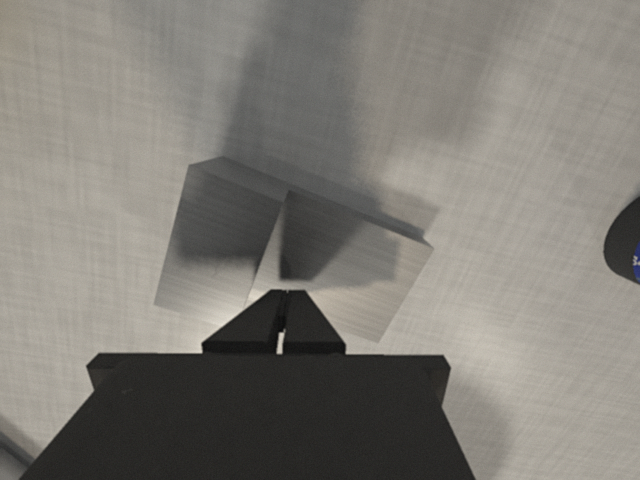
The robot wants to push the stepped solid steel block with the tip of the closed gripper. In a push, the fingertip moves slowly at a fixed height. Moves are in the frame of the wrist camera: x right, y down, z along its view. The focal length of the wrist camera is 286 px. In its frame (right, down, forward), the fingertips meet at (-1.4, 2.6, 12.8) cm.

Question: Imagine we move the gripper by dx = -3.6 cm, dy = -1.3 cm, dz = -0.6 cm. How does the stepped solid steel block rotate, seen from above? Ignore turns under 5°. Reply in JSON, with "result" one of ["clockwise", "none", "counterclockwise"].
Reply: {"result": "clockwise"}

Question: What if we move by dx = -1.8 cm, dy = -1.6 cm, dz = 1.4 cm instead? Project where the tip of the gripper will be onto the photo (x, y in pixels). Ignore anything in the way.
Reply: (254, 259)

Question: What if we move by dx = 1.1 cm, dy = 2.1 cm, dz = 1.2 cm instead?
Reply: (314, 334)

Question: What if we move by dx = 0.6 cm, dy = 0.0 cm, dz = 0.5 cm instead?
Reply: (301, 294)
